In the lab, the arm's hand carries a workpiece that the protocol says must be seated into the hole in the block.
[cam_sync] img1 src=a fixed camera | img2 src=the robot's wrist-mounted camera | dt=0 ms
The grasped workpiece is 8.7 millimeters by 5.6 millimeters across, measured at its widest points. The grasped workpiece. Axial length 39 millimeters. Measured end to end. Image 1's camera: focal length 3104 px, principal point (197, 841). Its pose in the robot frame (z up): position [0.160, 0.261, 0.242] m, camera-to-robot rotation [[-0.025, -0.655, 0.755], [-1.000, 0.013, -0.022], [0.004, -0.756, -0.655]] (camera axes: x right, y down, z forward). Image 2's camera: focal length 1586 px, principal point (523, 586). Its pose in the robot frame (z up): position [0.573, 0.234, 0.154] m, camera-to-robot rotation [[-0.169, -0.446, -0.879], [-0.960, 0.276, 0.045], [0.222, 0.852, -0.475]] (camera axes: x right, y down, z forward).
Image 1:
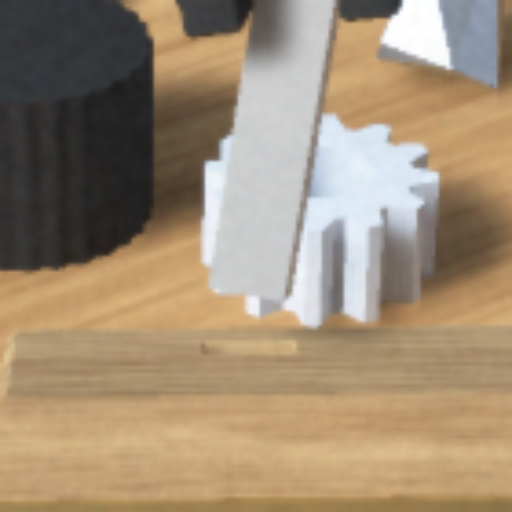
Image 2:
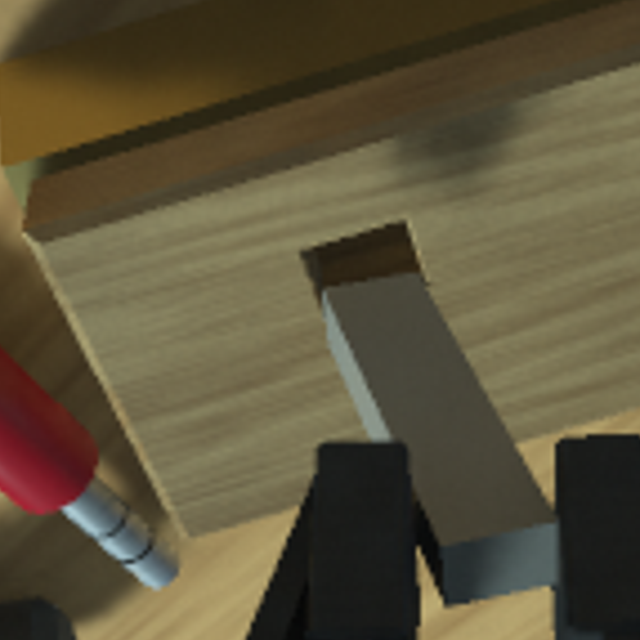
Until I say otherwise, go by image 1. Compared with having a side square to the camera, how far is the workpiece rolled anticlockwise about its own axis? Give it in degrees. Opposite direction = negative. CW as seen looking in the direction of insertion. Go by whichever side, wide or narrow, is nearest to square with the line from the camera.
-9
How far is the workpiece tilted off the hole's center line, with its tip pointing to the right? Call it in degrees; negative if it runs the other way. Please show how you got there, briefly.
Tip at (249, 291)
30 mm back along its center line: (295, 17)
If it were straight, that would be at (250, 14)
The difference has a component of 45.1 px to the right
At about 9.25 px/mm, that's 45.1 / 9.25 = 4.9 mm
Its back end leans asin(4.9 / 30) = 9° that way, so its tip points to the left
=> -9
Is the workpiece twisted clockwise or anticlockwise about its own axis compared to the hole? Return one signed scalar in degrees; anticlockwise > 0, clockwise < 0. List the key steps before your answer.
Across its tip, its midline runs from (212, 283) to (287, 298)
Matched to the hole, that would run from (211, 285) to (288, 297)
So it's rolled about 13° clockwise
=> -13
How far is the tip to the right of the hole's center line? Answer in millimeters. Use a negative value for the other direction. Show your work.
Tip at (249, 291), hole at (249, 348)
Gap along the axis ≈ 6.5 mm
Pushed straight in, it lands at (249, 348)
Its miss has a component of 0.3 px to the right
Scale that way ≈ 8.9 px/mm
Offset = 0.3 / 8.9 = 0.0 mm
=> 0.0
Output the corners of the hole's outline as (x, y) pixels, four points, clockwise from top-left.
(204, 342), (291, 341), (295, 353), (206, 354)
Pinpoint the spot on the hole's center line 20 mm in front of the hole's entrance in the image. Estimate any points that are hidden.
(249, 168)
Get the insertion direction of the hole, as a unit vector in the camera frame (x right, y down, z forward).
[0.00, 0.94, 0.35]
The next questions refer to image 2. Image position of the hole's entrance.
(365, 267)
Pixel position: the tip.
(372, 308)
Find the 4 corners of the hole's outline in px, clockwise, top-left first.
(302, 251), (405, 220), (426, 283), (325, 313)
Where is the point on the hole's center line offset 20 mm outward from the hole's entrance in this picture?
(383, 387)
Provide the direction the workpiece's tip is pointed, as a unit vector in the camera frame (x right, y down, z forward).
[-0.31, -0.60, 0.74]
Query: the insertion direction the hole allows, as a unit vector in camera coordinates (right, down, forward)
[-0.15, -0.65, 0.75]
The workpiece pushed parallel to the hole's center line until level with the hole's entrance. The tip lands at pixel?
(366, 272)
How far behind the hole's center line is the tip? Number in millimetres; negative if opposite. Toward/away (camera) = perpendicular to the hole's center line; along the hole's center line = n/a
0.5
